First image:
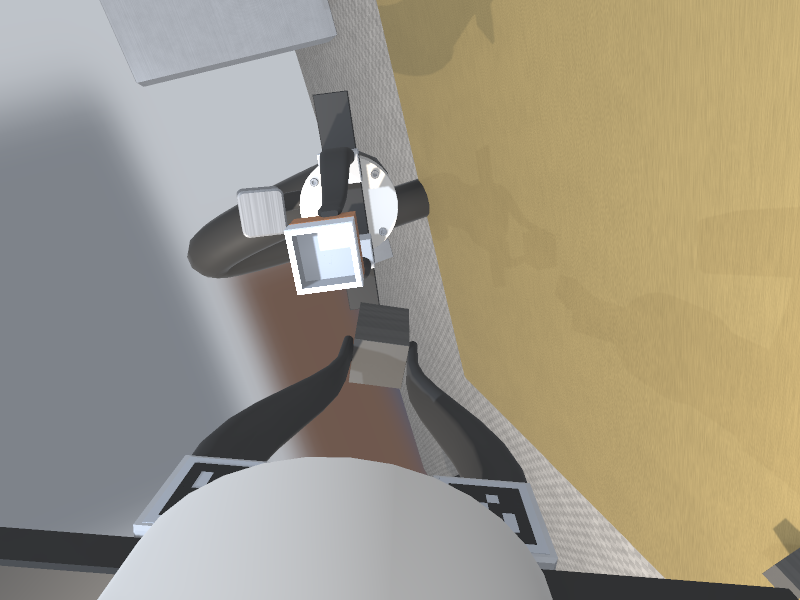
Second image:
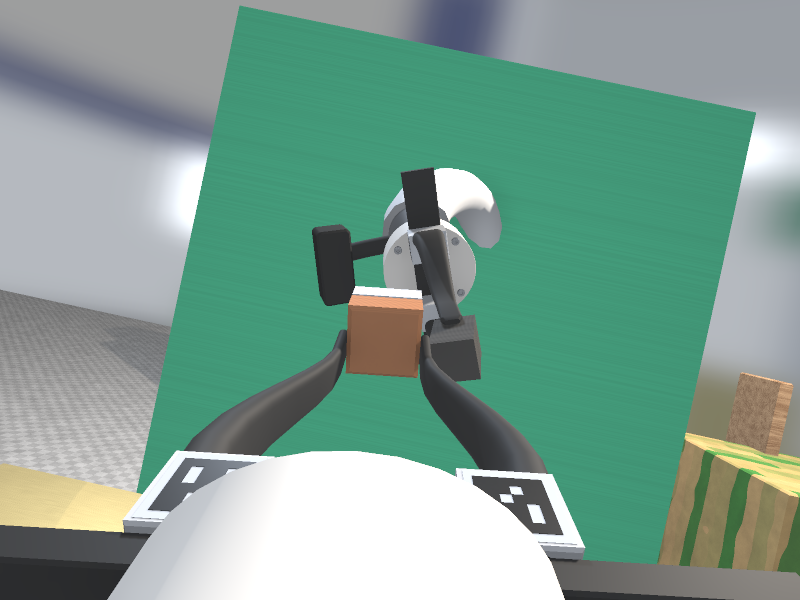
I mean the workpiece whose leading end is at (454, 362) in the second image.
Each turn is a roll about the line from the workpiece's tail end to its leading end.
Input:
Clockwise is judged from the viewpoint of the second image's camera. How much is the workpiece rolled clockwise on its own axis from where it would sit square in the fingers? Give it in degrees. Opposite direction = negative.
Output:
-4
